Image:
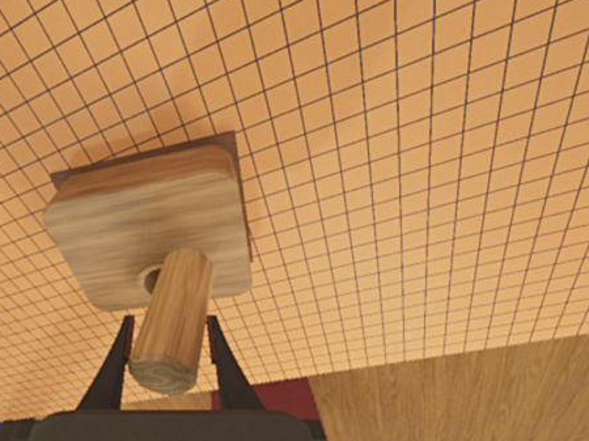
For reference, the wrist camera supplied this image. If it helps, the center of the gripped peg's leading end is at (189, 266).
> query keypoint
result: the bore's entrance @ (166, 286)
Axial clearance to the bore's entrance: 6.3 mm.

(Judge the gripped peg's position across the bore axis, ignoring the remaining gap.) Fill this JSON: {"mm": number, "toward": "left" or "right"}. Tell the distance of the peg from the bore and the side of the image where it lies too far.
{"mm": 12.4, "toward": "right"}
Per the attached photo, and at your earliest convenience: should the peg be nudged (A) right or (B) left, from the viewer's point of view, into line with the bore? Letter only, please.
B
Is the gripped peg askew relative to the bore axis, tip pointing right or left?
Right
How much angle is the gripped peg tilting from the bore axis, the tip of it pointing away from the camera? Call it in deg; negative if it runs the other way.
-1
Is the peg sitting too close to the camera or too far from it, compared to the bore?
Too close
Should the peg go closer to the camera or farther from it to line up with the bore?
Farther
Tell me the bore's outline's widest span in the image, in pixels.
46 px
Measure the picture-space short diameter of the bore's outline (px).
32 px
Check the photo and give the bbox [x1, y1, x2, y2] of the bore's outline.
[143, 269, 188, 302]
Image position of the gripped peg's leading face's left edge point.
(168, 262)
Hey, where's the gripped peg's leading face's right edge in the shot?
(210, 270)
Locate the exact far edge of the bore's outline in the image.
(165, 302)
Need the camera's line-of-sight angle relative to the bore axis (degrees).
46°
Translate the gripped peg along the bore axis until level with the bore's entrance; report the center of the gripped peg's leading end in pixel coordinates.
(189, 258)
